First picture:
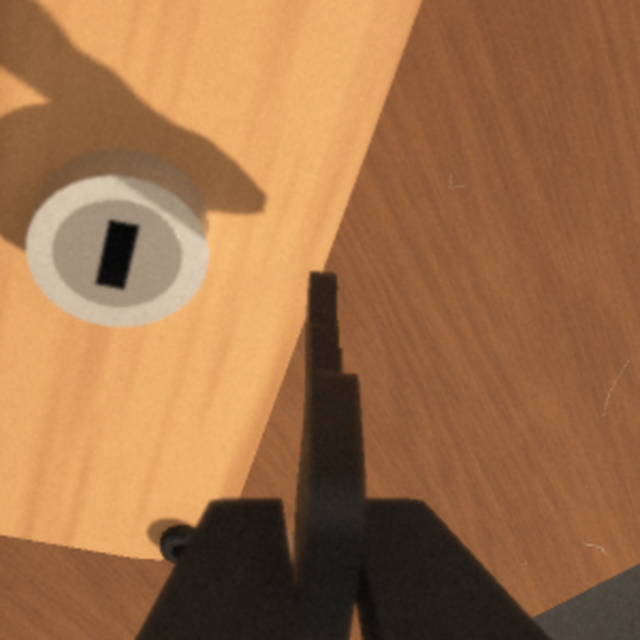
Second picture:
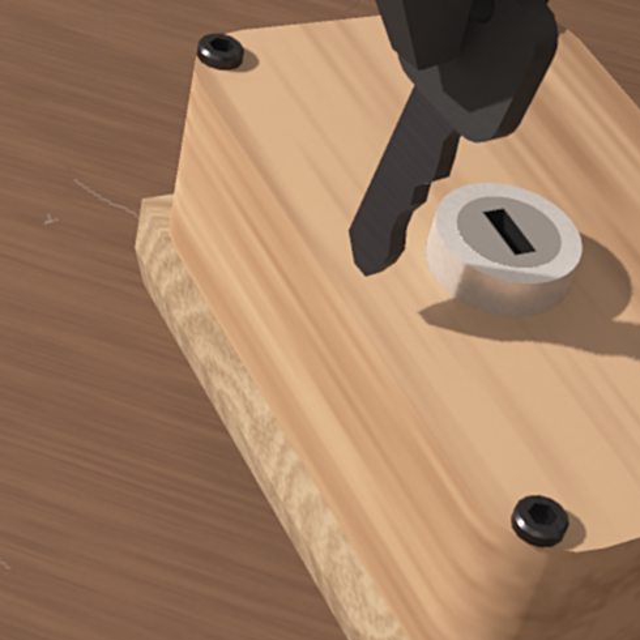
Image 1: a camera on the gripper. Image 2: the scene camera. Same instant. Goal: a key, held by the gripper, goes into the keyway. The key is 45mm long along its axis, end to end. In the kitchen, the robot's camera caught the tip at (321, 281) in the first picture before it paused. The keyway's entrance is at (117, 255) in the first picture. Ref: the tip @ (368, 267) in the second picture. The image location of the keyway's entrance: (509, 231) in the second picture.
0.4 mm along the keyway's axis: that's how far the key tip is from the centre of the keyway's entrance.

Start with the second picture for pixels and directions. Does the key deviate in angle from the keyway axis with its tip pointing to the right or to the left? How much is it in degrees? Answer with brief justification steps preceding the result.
Tip at (368, 267)
30 mm back along its center line: (455, 82)
If it were straight, that would be at (420, 71)
The difference has a component of 37.0 px to the right
At about 8.88 px/mm, that's 37.0 / 8.88 = 4.2 mm
Its rear end leans asin(4.2 / 30) = 8° that way, so its tip points to the left
Answer: 8 degrees left

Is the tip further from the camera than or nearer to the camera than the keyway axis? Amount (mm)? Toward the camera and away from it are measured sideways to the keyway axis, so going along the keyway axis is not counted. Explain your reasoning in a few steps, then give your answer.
The second picture: tip at (368, 267), keyway at (509, 231)
The first picture: tip at (321, 281), keyway at (117, 255)
Let g be the gap along the axis, d the offset away from the second picture's camera, and s the offset to the right in the second picture
s ≈ -15.9 mm
In the second picture it looks -9.8 mm out along the axis: 0.79 g + 0.61 d + 0.03 s = -9.8
In the first picture it looks 22.4 mm across the axis (right is positive): -0.69 d - 0.72 s = 22.4
Solving: g = 0.5 mm, d = -15.9 mm
Answer: 15.9 mm nearer

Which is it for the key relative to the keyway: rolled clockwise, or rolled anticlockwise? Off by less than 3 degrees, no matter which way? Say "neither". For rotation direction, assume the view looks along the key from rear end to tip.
Anticlockwise

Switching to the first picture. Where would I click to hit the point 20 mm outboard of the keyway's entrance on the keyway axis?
(100, 378)

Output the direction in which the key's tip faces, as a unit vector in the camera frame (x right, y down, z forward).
[0.14, -0.44, 0.89]

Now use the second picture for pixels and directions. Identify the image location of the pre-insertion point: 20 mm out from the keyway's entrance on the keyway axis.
(549, 110)

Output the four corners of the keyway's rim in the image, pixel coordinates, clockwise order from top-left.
(481, 212), (503, 208), (536, 251), (515, 255)

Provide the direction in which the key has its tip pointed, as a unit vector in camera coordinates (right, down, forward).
[-0.38, 0.66, 0.65]

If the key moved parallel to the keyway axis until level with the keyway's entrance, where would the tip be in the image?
(367, 270)

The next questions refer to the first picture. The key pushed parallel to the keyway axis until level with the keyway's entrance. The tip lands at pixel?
(320, 279)
